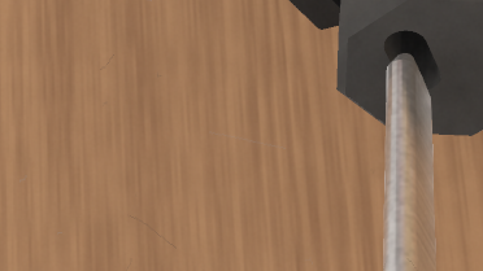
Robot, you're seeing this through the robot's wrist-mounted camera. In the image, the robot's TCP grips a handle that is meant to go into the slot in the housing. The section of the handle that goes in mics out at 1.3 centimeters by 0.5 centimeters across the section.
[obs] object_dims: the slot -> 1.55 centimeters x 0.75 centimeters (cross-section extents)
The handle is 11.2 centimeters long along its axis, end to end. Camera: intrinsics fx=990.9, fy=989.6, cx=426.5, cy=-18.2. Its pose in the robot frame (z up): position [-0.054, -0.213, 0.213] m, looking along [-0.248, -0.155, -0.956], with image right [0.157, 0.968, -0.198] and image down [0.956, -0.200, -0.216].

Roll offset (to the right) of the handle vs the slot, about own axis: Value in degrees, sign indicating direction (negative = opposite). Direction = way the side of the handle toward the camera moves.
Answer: 0

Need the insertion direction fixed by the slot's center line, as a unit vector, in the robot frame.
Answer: [-0.82, 0.00, -0.58]

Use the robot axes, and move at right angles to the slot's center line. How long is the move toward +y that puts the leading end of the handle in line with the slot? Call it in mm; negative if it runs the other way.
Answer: 0.4

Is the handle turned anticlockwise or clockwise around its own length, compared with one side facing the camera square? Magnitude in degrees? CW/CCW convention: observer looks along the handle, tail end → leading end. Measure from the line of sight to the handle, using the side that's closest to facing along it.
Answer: 18 degrees anticlockwise

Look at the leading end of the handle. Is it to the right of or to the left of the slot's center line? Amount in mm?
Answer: 0.6 mm left

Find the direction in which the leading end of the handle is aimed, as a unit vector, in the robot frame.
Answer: [-0.82, 0.00, -0.58]

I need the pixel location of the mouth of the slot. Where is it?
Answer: [412, 61]

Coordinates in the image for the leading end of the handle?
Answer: [409, 68]

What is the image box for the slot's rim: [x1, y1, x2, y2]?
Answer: [383, 30, 440, 91]

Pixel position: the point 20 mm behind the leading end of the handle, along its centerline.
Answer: [409, 160]

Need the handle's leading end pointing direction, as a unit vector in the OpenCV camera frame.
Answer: [-0.02, -0.66, 0.76]

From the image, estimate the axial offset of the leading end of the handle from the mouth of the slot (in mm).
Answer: 2.5

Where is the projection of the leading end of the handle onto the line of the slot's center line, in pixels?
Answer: [412, 72]

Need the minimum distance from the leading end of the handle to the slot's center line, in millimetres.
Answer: 1.1
